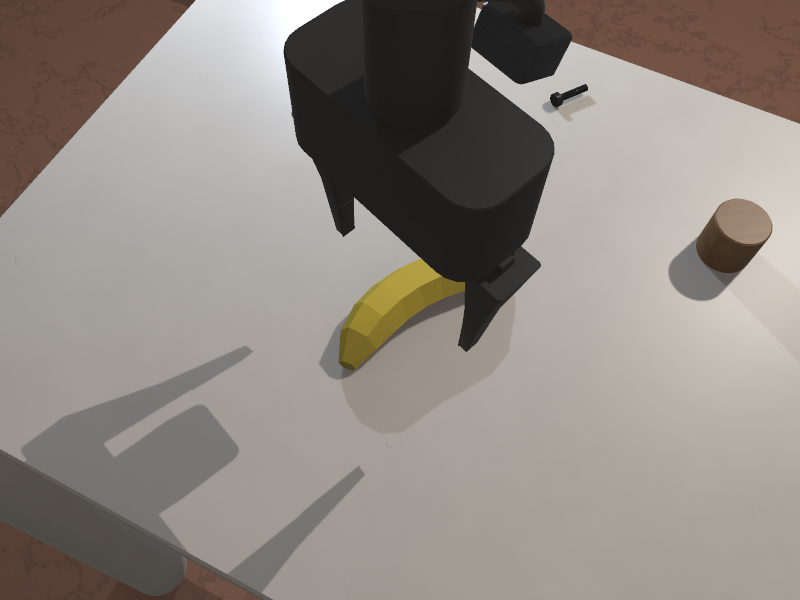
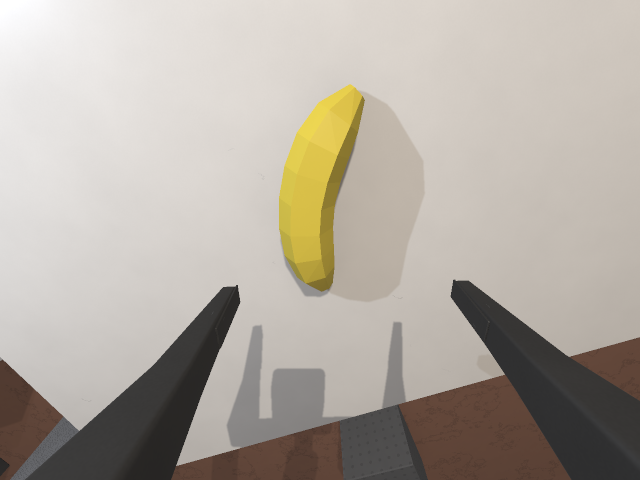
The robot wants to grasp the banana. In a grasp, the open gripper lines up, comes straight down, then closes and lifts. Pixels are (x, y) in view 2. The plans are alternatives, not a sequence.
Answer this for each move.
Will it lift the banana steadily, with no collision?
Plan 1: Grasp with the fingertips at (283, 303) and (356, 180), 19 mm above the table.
No.
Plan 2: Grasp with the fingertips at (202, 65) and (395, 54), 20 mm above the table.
No.
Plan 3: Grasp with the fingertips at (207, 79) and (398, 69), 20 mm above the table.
No.
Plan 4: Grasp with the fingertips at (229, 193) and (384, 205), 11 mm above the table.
Yes.
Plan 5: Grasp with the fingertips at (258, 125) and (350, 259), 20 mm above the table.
No.
